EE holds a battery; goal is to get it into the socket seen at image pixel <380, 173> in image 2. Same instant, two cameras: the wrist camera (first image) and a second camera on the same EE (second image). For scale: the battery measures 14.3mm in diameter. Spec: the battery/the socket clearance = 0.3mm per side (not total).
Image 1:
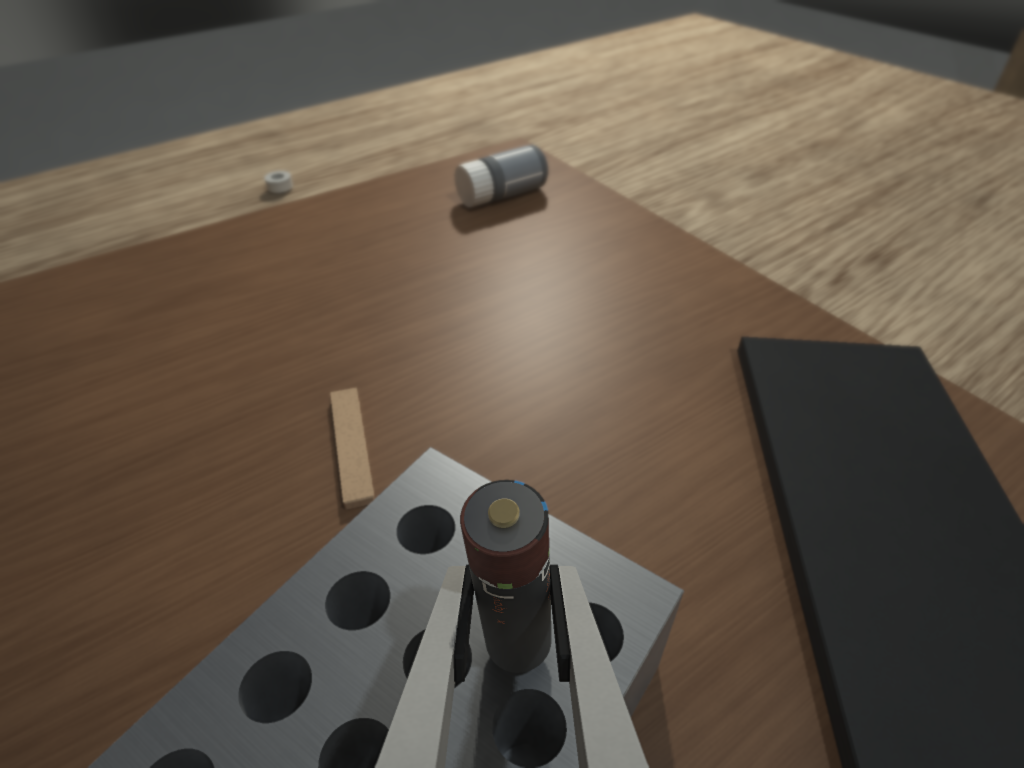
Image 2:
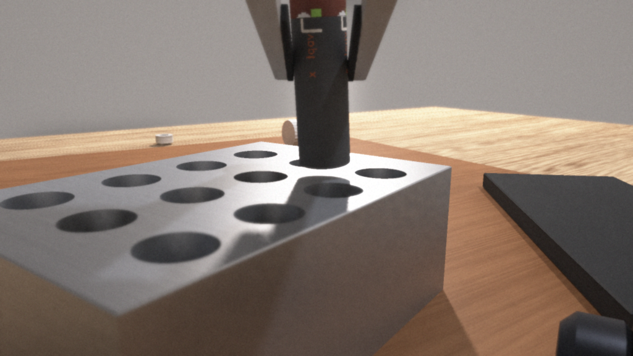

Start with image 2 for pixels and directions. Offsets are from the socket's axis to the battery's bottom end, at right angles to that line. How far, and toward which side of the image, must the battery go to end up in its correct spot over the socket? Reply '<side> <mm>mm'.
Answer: right 15.7mm

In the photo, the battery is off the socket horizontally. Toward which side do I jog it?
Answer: The right side

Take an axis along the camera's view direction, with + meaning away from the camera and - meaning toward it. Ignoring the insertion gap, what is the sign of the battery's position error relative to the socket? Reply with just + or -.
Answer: -

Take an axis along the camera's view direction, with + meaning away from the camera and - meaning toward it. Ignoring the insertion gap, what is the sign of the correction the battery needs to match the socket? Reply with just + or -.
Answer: +

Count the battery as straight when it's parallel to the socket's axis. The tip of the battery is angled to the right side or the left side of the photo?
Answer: It is angled to the right side.

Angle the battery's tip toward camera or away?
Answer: toward

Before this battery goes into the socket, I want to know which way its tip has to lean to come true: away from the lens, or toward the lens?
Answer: Toward the lens
